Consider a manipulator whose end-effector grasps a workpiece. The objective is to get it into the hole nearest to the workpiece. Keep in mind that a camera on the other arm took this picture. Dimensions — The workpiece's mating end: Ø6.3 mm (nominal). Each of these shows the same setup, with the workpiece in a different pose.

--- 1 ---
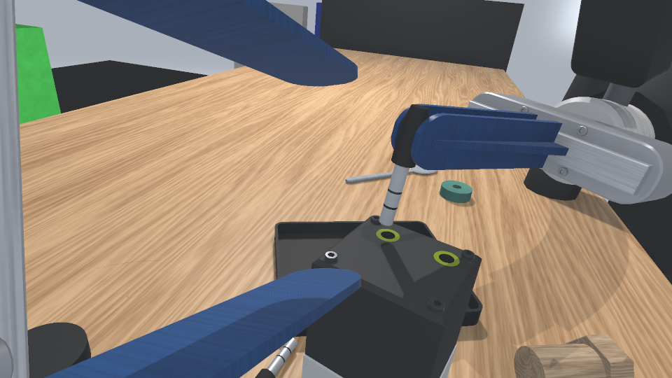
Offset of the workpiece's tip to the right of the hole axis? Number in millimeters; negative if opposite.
-2.1
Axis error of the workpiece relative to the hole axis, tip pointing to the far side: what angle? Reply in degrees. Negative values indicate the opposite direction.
-3

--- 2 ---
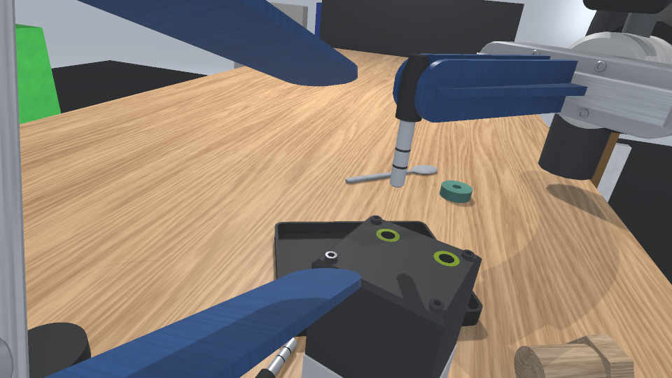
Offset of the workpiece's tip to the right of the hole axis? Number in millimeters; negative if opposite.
0.0
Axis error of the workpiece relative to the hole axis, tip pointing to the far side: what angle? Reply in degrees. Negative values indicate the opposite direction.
0

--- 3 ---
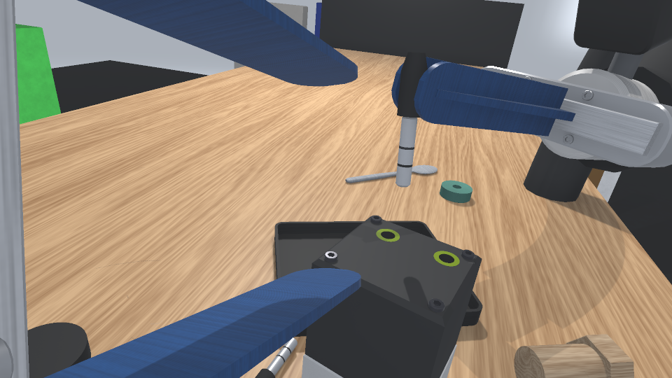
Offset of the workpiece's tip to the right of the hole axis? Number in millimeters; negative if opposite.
2.6
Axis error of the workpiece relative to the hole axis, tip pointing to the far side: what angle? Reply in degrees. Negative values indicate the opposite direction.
-7

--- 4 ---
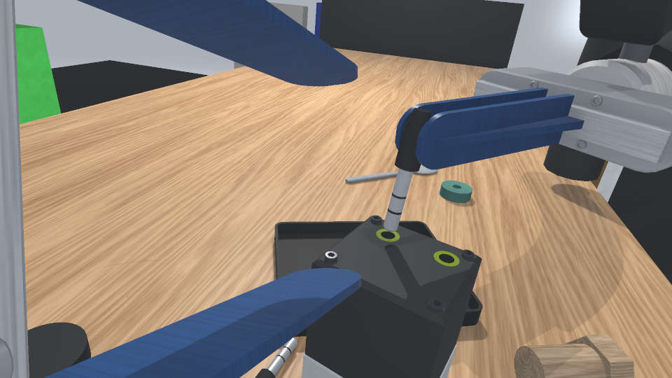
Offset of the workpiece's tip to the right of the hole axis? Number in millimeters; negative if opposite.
0.4
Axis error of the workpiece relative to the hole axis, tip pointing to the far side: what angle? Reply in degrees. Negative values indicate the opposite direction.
-5
